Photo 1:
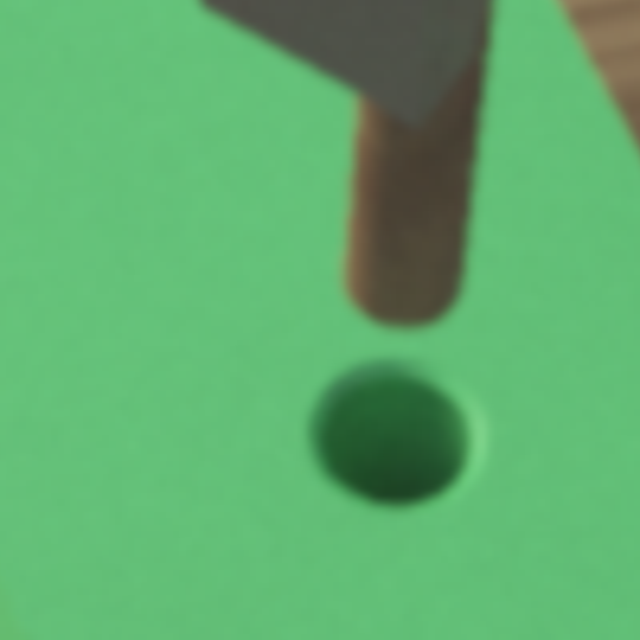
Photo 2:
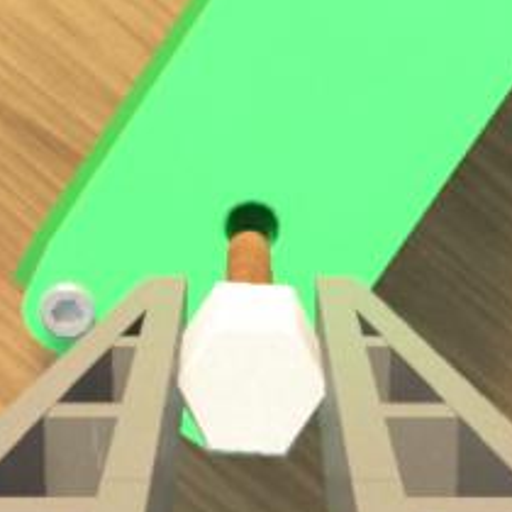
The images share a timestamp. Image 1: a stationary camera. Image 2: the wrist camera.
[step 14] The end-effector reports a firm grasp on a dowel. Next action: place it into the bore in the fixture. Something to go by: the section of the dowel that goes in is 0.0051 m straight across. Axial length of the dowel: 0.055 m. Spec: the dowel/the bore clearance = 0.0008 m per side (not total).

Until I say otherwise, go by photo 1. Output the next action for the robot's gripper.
It's lined up and straight, so guide it straight in.
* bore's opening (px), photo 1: (397, 434)
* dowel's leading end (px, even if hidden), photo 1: (403, 284)
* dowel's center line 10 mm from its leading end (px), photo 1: (415, 154)
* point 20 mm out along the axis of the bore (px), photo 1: (421, 190)
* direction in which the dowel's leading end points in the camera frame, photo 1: [-0.04, 0.49, 0.87]
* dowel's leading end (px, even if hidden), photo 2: (248, 252)
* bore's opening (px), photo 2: (252, 230)
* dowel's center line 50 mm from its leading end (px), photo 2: (251, 374)
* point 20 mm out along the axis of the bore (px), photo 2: (252, 268)
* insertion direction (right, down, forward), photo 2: [0.00, -0.20, 0.98]
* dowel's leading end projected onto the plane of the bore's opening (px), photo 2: (248, 229)
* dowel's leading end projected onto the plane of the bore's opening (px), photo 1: (388, 439)
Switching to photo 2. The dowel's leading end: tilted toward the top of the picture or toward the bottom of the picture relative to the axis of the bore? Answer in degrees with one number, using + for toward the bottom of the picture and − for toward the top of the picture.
0
